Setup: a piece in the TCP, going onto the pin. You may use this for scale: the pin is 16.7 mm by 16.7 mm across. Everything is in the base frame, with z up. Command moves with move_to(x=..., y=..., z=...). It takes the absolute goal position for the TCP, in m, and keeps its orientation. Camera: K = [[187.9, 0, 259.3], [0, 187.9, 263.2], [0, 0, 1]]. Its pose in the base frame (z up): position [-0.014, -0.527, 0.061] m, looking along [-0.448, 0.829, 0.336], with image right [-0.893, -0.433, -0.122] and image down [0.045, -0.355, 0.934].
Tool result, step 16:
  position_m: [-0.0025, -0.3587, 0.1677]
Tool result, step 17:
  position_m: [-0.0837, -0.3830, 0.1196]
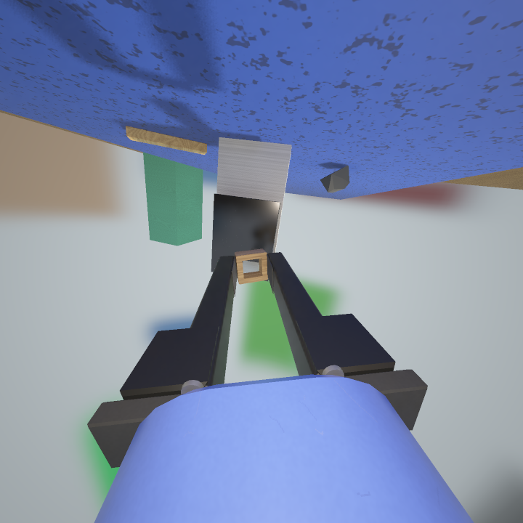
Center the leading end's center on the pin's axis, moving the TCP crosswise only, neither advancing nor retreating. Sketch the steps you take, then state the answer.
Now at [-0.0837, -0.3830, 0.1196]
Move by [0.0020, 0.0013, 0.0127]
x: -0.0837 + 0.0020 = -0.0817
y: -0.3830 + 0.0013 = -0.3817
z: 0.1196 + 0.0127 = 0.1323
Answer: move_to(x=-0.0817, y=-0.3817, z=0.1323)
